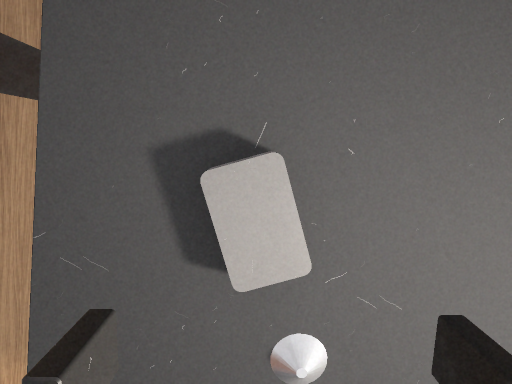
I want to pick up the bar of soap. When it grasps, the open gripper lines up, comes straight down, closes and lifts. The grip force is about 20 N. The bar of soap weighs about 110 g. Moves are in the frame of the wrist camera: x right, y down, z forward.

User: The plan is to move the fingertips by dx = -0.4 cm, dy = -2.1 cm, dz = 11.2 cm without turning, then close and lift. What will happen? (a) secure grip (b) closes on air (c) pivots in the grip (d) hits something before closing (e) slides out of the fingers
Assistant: b

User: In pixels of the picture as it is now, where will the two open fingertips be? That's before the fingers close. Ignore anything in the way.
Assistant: (184, 231) and (335, 234)
